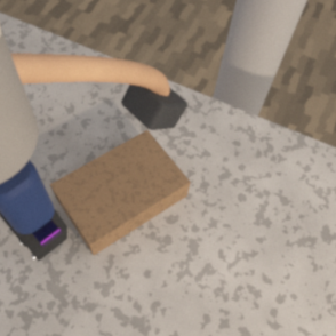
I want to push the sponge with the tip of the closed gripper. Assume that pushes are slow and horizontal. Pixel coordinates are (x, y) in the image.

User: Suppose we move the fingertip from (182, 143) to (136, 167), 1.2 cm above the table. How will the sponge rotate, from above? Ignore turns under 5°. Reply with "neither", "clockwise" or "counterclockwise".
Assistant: counterclockwise
